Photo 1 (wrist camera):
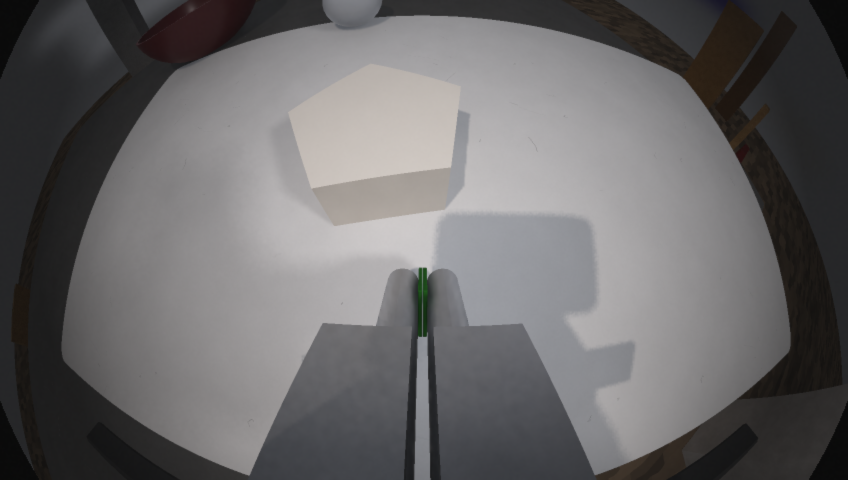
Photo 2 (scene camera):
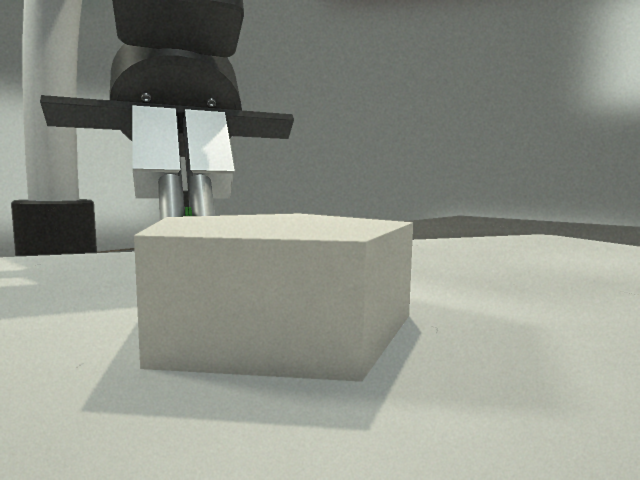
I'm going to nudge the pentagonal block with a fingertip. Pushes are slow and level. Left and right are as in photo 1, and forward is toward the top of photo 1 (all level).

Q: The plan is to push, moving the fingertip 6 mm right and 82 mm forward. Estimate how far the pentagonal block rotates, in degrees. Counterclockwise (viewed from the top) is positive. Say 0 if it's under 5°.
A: 38
